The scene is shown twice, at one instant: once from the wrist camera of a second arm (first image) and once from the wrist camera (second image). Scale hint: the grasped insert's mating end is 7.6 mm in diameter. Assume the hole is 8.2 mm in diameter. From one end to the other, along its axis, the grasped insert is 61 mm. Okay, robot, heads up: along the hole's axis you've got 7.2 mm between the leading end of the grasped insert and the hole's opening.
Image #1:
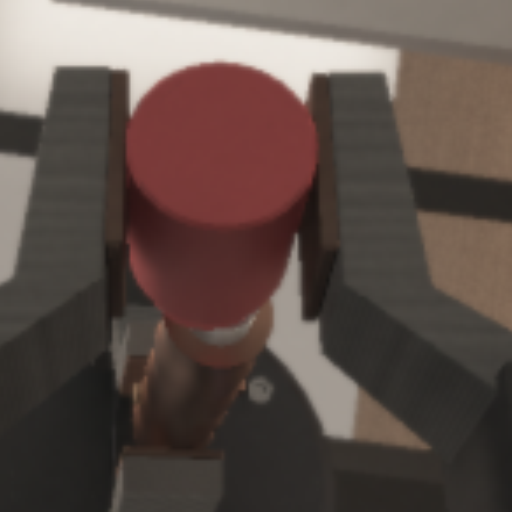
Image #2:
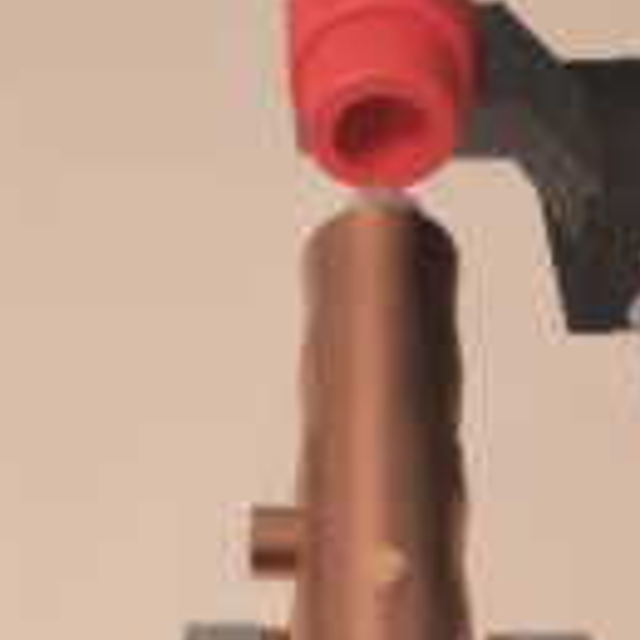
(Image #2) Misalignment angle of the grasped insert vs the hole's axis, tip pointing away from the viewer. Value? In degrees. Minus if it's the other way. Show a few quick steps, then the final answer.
Tip at (380, 222)
30 mm back along its center line: (380, 506)
If it were straight, that would be at (383, 528)
The difference has a component of 20.5 px toward the viewer
At about 8.32 px/mm, that's 20.5 / 8.32 = 2.5 mm
Its rear end leans asin(2.5 / 30) = 5° that way, so its tip points away from the viewer
Final answer: 5

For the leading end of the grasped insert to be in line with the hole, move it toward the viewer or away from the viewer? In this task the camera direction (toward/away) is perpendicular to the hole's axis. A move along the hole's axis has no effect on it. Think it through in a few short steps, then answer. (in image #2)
Image #2: tip at (380, 222), hole at (382, 135)
Image #1: tip at (225, 297), hole at (206, 273)
Let g be the gap along the axis, d the offset away from image #2's camera, and s the offset to the right in image #2
s ≈ -0.2 mm
In image #2 it looks 6.6 mm out along the axis: 0.67 g + 0.75 d = 6.6
In image #1 it looks 2.4 mm across the axis (right is positive): 1.0 d + 0.05 s = 2.4
Solving: g = 7.2 mm, d = 2.4 mm
Final answer: toward
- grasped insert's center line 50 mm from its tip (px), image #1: (177, 412)
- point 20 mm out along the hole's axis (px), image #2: (384, 322)
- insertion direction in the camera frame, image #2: [0.02, -0.88, 0.48]
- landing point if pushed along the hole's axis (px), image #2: (379, 158)
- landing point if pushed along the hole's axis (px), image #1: (229, 273)
